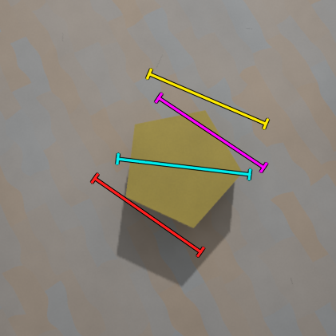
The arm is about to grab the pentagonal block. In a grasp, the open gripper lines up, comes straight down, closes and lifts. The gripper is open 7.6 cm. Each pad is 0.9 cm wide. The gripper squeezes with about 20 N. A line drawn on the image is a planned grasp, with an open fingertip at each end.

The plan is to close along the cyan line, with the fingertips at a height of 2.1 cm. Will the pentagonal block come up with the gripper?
Yes.
